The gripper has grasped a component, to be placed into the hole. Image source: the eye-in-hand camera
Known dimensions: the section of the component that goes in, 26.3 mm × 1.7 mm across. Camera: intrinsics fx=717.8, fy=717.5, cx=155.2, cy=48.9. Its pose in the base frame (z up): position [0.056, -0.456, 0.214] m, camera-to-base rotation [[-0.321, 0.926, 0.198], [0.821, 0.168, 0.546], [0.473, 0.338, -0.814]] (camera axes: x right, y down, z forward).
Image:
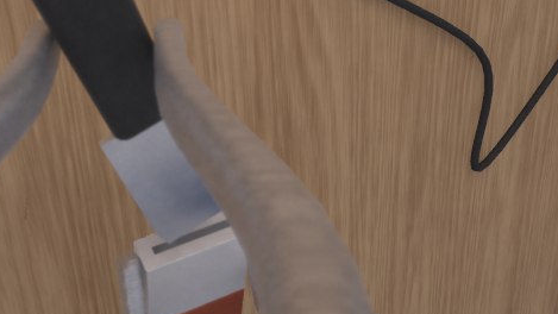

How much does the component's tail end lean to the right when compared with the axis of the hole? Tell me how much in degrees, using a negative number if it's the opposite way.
-15.7

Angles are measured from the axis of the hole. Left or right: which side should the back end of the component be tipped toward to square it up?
Right

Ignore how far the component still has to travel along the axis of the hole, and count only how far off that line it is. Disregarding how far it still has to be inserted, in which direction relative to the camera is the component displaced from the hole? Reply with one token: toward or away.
toward

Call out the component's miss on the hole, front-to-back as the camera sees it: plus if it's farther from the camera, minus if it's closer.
-5 mm

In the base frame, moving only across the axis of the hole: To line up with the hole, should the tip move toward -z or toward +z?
-z

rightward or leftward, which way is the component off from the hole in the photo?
rightward

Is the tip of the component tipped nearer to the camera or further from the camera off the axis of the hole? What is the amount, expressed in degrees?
Further, 7.4°

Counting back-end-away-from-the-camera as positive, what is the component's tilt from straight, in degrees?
-7.4 degrees

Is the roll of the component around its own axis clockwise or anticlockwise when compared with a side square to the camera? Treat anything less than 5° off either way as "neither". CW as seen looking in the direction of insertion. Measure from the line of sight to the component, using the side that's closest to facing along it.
neither

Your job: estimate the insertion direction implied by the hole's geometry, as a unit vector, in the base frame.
[0.82, 0.50, -0.28]

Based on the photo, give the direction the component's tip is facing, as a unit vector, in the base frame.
[0.64, 0.74, -0.22]

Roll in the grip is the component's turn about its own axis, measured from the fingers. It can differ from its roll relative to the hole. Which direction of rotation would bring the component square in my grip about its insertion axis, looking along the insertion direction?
Clockwise

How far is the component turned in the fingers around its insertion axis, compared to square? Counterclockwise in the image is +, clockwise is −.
25.8°

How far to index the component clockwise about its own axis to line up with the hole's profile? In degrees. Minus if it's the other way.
2.8

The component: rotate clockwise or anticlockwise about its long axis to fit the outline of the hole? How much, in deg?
Clockwise, 2.8°
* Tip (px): [201, 222]
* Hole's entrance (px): [192, 236]
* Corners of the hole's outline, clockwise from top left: [151, 247], [229, 218], [233, 225], [154, 254]
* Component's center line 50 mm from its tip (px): [151, 127]
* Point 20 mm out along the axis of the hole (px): [194, 197]
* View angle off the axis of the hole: 33.9°
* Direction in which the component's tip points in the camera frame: [0.30, 0.64, 0.71]

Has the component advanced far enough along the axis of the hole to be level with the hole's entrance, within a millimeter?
No
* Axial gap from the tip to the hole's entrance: 15 mm
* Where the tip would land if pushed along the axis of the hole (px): [200, 250]
